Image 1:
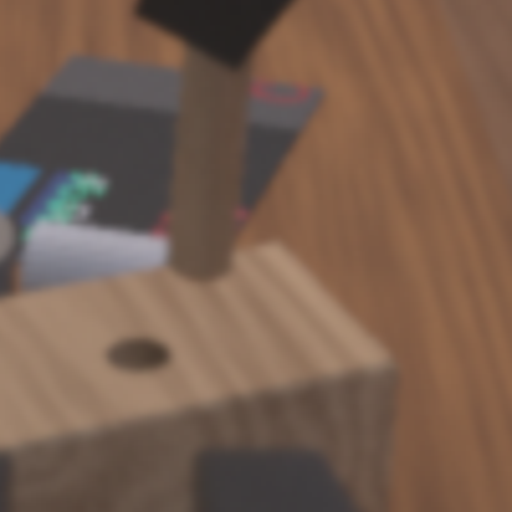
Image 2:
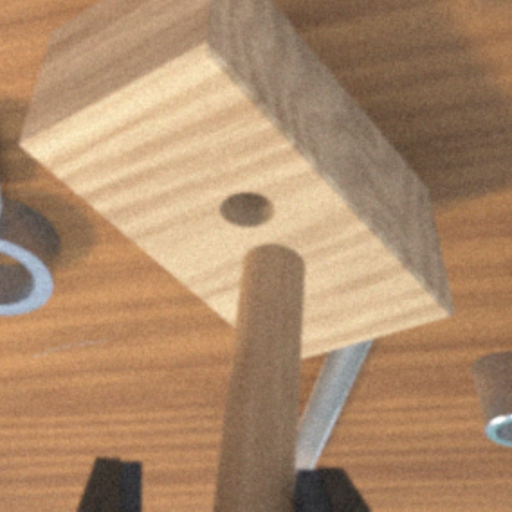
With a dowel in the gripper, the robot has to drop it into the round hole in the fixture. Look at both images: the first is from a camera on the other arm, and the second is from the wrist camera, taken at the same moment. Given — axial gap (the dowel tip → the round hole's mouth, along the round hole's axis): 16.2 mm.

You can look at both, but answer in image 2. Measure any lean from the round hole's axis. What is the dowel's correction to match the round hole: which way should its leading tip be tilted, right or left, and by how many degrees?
Left, 5 degrees

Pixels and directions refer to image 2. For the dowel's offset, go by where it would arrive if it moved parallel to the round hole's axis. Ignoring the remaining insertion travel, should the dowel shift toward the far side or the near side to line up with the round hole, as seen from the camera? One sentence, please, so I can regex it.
It should shift toward the far side.

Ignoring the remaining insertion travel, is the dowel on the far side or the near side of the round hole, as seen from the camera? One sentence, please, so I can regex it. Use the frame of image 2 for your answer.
It is on the near side.

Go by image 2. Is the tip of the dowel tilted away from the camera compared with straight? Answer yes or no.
yes
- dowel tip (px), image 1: (198, 272)
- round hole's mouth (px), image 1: (138, 355)
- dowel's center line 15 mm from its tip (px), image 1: (208, 168)
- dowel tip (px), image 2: (274, 257)
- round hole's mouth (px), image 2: (247, 210)
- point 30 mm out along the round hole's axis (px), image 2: (247, 374)
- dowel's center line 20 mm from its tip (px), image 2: (264, 379)
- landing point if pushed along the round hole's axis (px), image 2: (272, 175)
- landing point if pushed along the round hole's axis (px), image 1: (196, 376)
